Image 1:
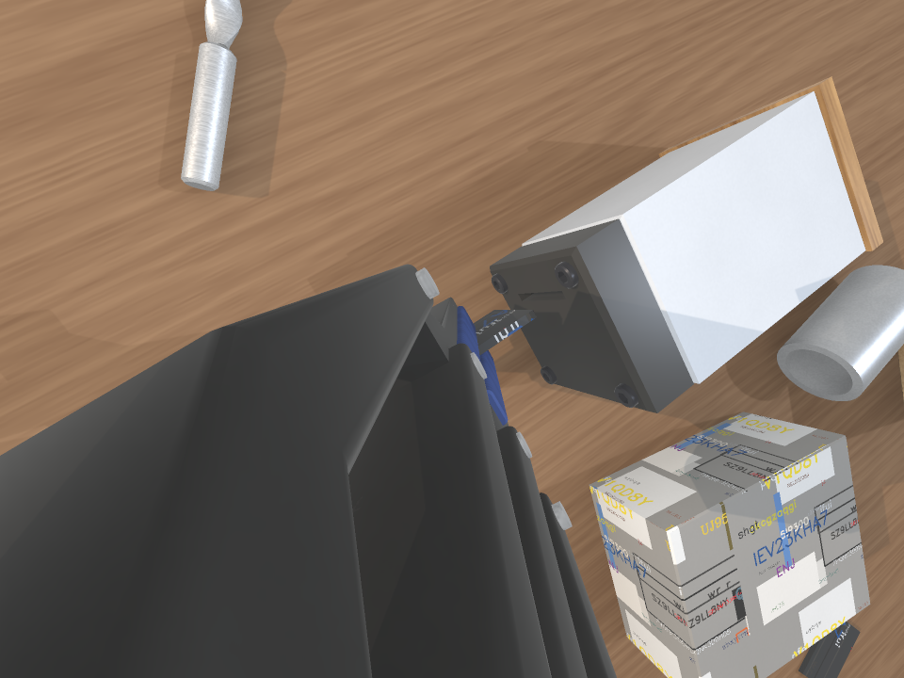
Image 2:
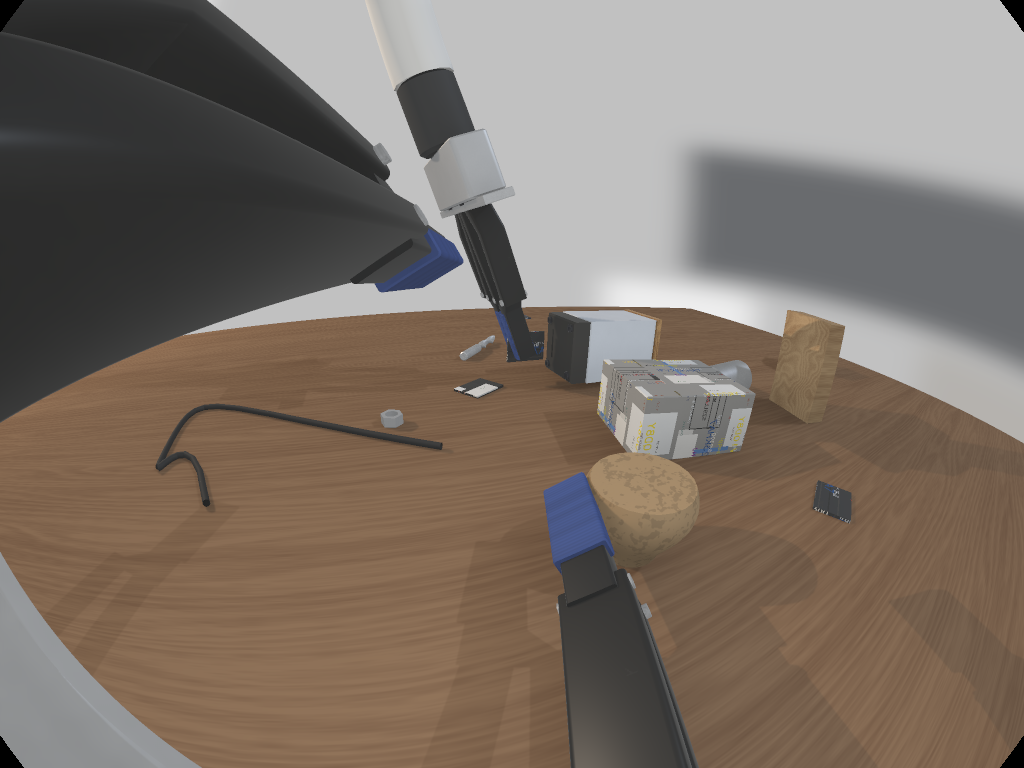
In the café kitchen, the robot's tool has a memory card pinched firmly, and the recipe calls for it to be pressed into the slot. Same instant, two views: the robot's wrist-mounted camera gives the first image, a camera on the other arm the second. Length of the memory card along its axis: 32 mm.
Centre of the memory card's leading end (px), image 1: [514, 312]
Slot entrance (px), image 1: [540, 296]
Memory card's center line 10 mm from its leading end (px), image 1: [484, 332]
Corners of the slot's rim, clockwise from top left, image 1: [518, 294], [561, 290], [566, 299], [521, 301]
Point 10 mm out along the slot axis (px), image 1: [510, 315]
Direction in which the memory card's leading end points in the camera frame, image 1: [0.81, -0.54, 0.23]
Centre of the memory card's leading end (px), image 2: [543, 345]
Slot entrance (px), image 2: [552, 343]
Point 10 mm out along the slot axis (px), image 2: [541, 344]
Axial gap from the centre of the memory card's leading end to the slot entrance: 8.4 mm
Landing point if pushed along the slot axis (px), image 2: [552, 344]
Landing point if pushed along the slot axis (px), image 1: [538, 296]
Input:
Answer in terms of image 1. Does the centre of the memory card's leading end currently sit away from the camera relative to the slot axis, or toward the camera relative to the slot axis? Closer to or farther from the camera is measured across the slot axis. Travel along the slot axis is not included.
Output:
Away
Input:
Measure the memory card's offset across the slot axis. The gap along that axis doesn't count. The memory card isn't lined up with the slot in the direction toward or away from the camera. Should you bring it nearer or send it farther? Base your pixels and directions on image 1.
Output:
Nearer
